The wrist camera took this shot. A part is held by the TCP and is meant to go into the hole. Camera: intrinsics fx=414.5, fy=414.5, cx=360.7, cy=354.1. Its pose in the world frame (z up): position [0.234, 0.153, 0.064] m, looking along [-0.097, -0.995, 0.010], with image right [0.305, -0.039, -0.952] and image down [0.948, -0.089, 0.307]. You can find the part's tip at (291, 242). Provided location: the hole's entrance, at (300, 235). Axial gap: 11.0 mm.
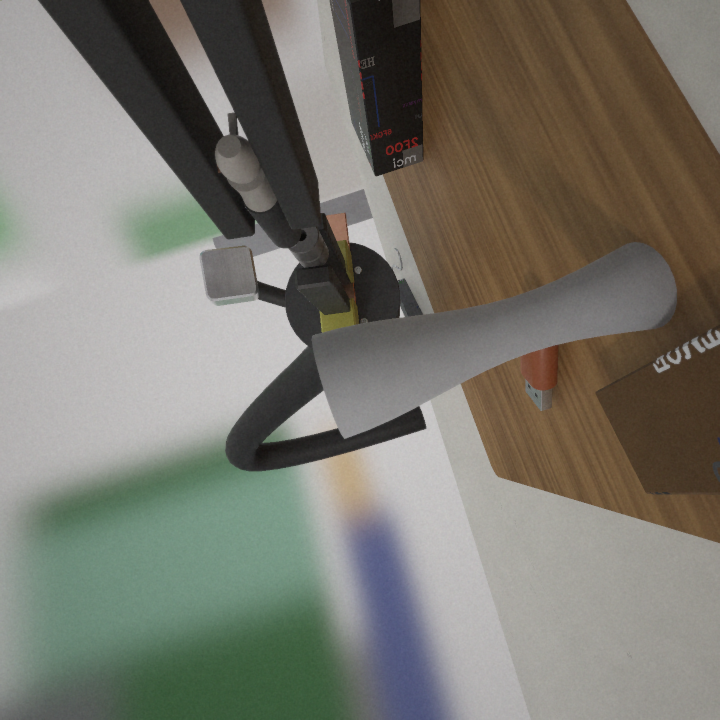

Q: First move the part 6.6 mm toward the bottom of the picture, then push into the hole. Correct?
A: No. That move goes the wrong way. Swing the part's rear end 2° to the left, pivoting on its tip. Shift the part 6.6 mm toward the top of the picture. Then push it straight in.
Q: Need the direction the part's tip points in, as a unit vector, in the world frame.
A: [-0.02, -1.00, -0.02]
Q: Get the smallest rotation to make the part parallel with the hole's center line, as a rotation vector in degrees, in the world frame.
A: [2, 0, 1]
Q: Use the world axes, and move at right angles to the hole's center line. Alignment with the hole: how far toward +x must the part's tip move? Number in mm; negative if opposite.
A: -6.1
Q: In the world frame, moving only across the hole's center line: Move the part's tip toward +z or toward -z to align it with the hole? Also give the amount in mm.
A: -z, 2.5 mm
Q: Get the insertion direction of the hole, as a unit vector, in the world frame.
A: [0.00, -1.00, -0.05]
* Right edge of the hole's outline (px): (306, 235)
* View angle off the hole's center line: 24°
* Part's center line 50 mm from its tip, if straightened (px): (236, 167)
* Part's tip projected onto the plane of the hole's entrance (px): (299, 252)
